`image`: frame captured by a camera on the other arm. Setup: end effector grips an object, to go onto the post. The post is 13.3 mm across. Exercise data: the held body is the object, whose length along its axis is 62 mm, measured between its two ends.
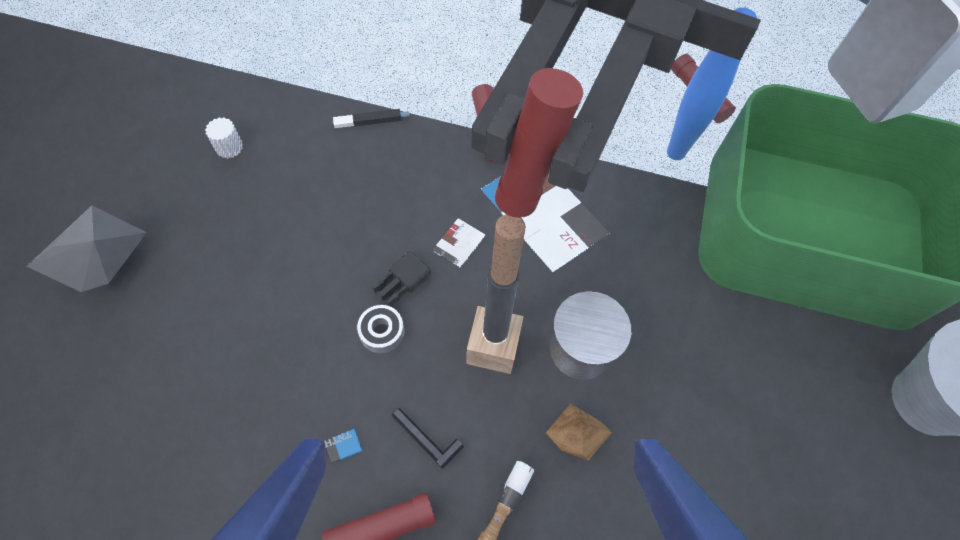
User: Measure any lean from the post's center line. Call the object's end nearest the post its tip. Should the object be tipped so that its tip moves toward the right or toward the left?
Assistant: Its tip should move toward the right.

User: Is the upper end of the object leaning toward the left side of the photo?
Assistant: No

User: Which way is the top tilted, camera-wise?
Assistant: Away from the camera.

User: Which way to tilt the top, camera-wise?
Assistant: Toward the camera.

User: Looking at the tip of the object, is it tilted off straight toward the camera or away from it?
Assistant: Toward

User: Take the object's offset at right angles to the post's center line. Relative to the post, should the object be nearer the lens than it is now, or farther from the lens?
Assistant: Nearer
